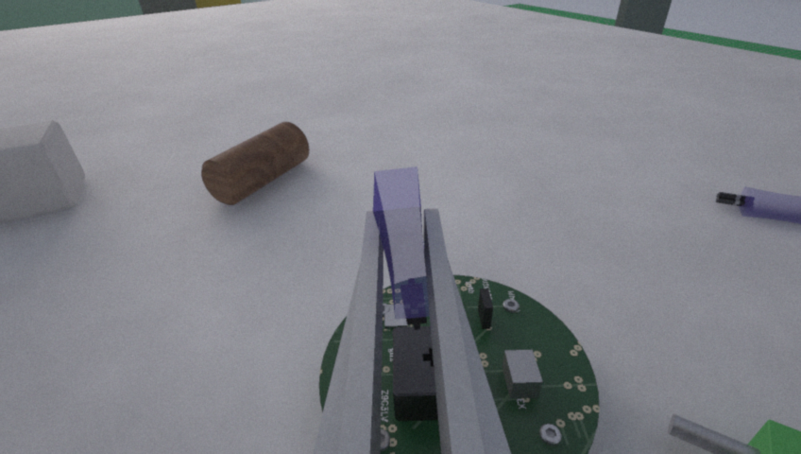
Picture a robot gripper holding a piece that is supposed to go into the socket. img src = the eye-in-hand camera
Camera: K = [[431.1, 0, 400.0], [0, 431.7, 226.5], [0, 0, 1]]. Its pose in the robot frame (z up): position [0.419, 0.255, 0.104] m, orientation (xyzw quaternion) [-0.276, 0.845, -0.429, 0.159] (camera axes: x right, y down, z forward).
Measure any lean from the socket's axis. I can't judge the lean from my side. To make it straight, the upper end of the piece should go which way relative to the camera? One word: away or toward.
away

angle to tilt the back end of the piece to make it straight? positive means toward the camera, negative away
-6°

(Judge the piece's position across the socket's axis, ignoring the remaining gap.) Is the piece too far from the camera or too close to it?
Too far from the camera, by 2.4 mm.

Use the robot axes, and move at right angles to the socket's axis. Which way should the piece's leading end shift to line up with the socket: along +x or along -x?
-x

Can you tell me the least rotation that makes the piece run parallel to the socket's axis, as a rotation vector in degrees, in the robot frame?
[8, -1, 0]

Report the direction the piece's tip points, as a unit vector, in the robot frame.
[-0.01, -0.13, -0.99]

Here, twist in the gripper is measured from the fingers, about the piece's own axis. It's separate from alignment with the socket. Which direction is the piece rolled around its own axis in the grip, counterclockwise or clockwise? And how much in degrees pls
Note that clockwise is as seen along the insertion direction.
0°

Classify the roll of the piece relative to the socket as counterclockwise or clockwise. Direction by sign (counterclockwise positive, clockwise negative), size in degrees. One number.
0

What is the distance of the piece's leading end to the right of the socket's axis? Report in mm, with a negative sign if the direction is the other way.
-4.0

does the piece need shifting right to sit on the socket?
yes

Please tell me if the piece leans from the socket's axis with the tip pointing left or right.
Right

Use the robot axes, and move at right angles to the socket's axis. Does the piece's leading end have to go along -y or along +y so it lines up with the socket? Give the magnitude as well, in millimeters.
-y, 0.2 mm
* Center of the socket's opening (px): (434, 356)
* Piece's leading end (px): (416, 321)
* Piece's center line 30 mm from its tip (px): (401, 222)
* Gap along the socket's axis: 9.2 mm
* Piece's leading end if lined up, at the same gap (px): (434, 330)
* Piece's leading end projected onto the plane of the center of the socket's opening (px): (417, 347)
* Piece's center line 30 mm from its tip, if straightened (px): (415, 211)
